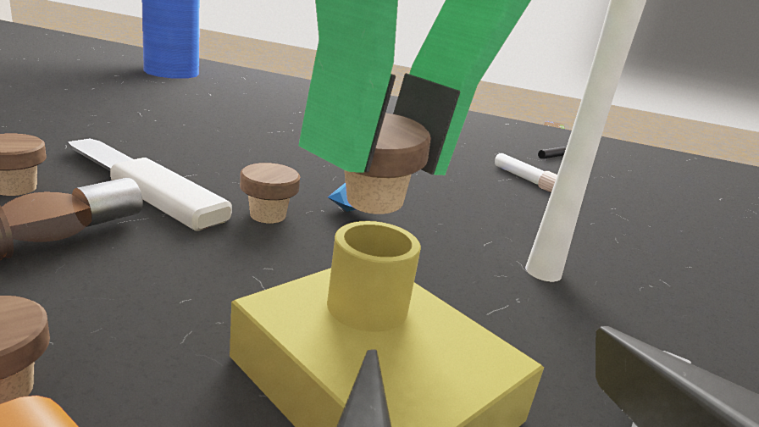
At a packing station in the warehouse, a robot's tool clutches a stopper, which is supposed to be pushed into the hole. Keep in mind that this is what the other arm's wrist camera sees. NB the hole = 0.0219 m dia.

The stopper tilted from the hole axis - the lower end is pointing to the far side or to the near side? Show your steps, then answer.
If it were straight, the stopper would be seen about 67° from end-on
It's seen about 60° from end-on
Its back end leans 67 - 60 = 7° to the near side, so its lower end points to the far side
Answer: far side

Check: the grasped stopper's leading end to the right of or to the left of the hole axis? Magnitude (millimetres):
left, 2.9 mm

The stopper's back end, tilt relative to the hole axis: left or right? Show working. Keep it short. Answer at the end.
Lower end at (375, 199)
20 mm back along its center line: (380, 142)
If it were straight, that would be at (384, 140)
The difference has a component of 3.5 px left
At about 3.26 px/mm, that's 3.5 / 3.26 = 1.1 mm
Its back end leans asin(1.1 / 20) = 3° that way, so its lower end points right
Answer: left

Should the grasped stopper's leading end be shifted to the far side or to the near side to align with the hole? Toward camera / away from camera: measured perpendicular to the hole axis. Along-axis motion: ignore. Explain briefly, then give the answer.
Lower end at (375, 199), hole at (378, 239)
Gap along the axis ≈ 10.1 mm
Pushed straight in, it lands at (371, 226)
Its miss has a component of 11.8 px to the far side
Scale that way ≈ 1.37 px/mm
Offset = 11.8 / 1.37 = 8.6 mm
Answer: near side

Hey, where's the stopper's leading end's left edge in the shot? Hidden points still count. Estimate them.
(347, 196)

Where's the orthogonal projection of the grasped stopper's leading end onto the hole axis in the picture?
(382, 211)

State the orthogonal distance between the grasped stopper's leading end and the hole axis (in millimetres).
9.1 mm
